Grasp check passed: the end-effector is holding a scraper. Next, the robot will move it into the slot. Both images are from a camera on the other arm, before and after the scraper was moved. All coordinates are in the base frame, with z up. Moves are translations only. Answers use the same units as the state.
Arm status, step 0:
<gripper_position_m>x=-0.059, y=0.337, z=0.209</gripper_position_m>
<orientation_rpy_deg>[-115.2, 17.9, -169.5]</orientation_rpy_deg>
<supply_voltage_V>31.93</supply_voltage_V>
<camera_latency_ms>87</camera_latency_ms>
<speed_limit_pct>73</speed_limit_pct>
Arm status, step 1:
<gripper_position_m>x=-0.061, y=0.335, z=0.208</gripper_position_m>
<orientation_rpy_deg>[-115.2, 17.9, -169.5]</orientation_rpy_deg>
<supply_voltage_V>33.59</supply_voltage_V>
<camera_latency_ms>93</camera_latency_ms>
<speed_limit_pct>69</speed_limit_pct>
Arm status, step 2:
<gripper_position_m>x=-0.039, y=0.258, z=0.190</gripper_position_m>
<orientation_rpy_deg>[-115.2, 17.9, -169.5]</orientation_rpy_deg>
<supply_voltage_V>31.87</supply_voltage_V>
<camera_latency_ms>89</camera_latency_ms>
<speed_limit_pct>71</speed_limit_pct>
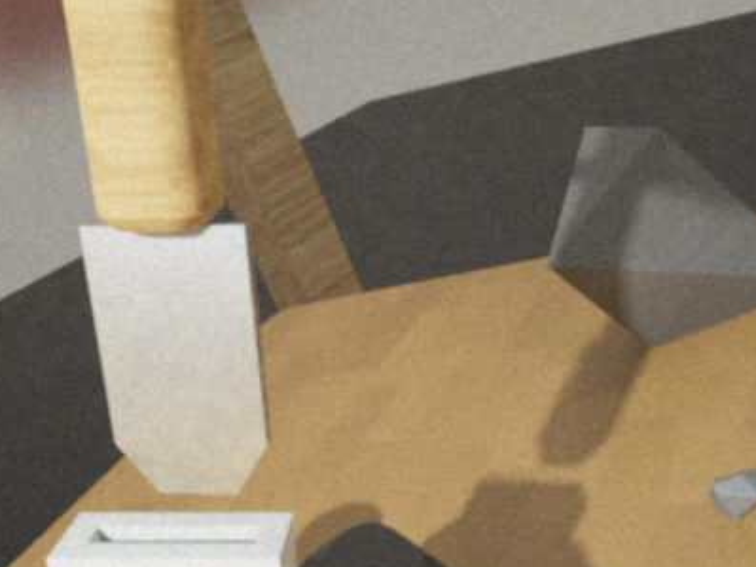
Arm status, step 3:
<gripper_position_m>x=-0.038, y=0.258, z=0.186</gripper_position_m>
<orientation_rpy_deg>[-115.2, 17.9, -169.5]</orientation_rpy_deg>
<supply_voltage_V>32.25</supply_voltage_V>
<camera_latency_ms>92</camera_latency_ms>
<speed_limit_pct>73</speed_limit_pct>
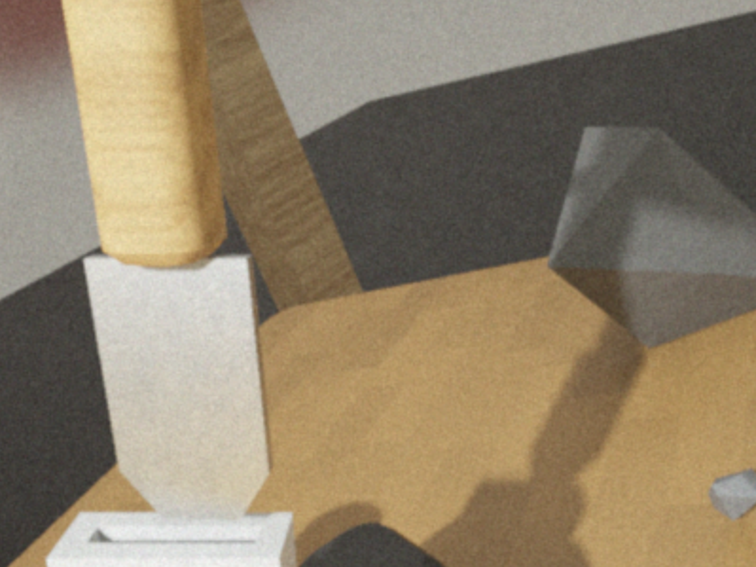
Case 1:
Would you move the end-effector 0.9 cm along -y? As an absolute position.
x=-0.038, y=0.249, z=0.186
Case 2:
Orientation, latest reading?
[-115.2, 17.9, -169.5]
